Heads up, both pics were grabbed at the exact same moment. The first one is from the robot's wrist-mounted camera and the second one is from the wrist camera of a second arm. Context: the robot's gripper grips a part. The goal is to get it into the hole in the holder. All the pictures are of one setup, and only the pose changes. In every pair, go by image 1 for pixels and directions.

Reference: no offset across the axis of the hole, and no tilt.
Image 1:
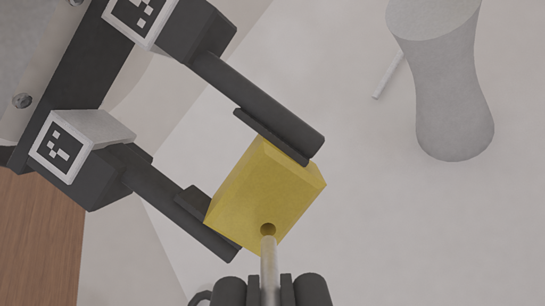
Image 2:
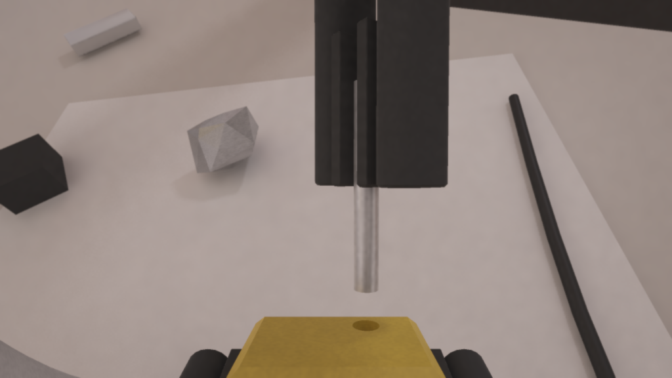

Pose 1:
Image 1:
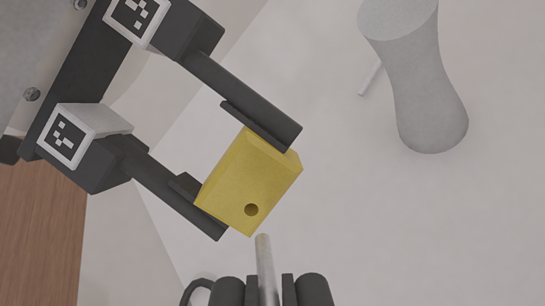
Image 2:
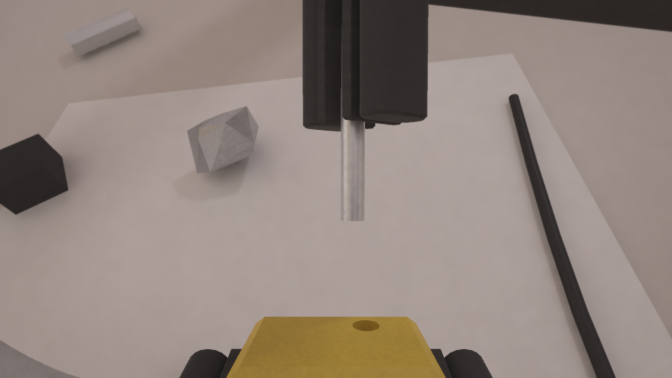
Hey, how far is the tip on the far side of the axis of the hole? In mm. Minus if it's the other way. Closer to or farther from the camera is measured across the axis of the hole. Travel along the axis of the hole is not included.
0
